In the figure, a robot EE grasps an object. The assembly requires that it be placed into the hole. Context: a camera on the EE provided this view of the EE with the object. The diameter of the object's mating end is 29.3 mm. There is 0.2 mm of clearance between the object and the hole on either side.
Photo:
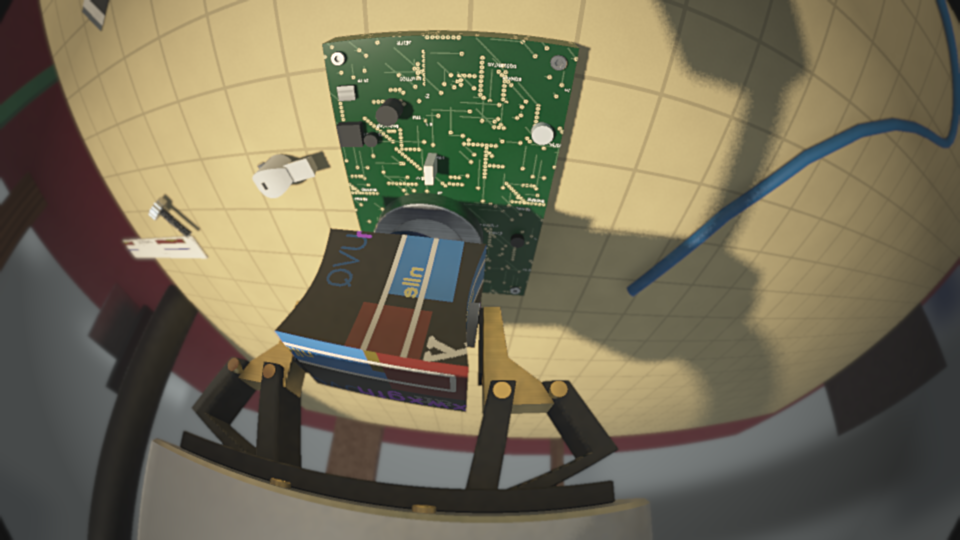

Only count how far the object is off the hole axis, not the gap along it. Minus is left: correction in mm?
4 mm
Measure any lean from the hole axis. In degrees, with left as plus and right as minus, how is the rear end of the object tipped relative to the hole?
+3°
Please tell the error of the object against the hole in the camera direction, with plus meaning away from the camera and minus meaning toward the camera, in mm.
-6 mm
